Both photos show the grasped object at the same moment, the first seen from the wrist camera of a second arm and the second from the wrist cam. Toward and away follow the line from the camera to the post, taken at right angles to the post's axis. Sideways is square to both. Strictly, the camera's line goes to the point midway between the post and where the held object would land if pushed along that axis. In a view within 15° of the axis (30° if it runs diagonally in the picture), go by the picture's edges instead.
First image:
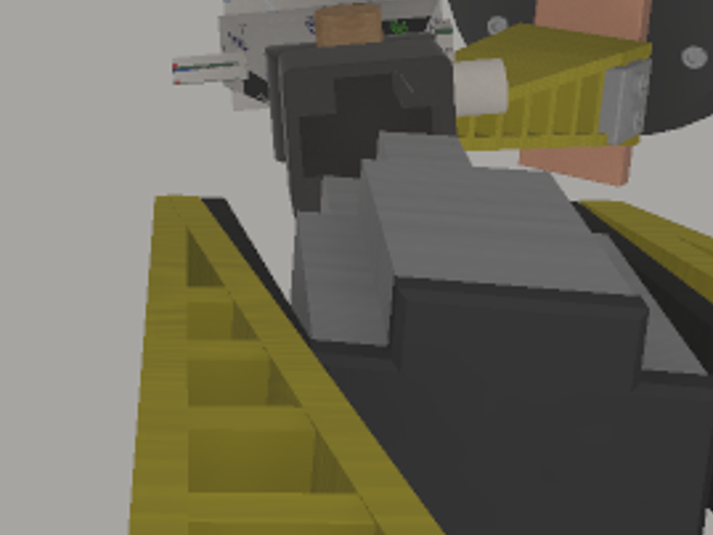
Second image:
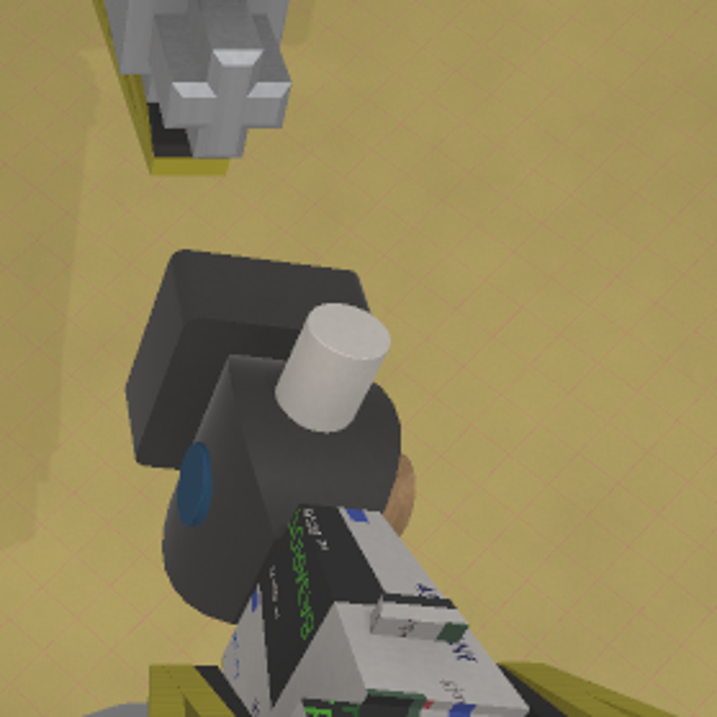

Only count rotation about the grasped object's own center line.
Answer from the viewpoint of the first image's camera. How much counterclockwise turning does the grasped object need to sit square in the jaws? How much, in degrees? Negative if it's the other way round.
-8
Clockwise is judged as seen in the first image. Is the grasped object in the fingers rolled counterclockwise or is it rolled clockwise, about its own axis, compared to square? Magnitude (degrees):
8 deg counterclockwise
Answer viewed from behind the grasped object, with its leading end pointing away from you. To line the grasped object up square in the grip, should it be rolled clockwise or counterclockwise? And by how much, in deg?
8 deg counterclockwise
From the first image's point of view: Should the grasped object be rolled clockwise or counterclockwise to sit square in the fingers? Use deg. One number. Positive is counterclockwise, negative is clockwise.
-8
